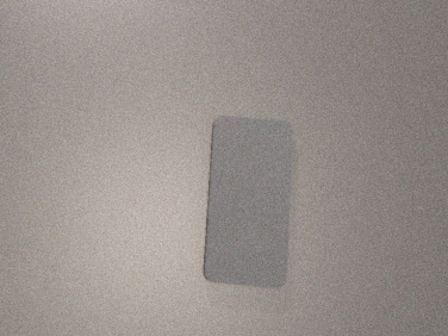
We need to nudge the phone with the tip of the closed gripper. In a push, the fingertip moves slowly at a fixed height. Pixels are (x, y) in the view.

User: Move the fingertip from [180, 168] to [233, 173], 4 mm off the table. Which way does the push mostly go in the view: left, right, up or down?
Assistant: right

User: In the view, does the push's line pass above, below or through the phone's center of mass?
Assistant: Above it

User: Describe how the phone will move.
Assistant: It slides, and turns clockwise by about 20° (seen from above).
